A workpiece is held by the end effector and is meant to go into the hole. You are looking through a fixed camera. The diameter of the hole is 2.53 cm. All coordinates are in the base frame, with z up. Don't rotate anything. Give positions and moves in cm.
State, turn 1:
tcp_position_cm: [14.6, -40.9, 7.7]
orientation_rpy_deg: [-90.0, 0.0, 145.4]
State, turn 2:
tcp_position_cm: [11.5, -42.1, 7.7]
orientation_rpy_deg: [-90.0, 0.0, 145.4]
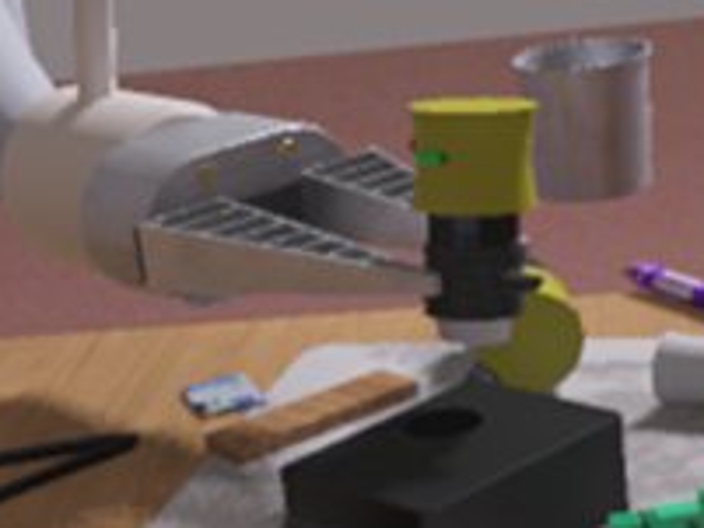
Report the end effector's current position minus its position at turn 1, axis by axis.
[-3.1, -1.2, 0.0]
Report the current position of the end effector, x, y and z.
[11.5, -42.1, 7.7]
